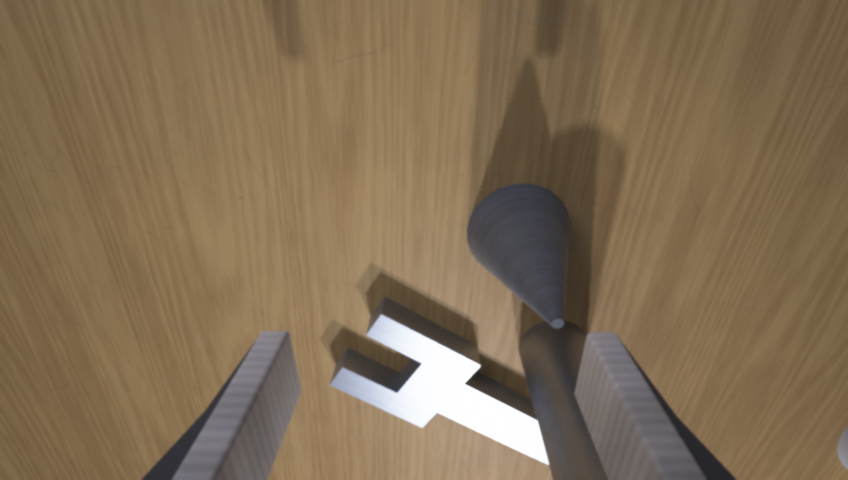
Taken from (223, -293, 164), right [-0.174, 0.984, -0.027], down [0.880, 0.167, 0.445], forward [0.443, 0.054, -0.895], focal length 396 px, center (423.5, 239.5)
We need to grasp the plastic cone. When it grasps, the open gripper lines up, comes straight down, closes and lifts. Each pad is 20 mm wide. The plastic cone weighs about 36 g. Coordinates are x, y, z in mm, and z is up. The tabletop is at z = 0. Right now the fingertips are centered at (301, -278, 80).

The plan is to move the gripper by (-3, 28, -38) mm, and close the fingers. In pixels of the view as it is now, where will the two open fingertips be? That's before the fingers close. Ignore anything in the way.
(404, 293) and (621, 293)

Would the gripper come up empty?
No
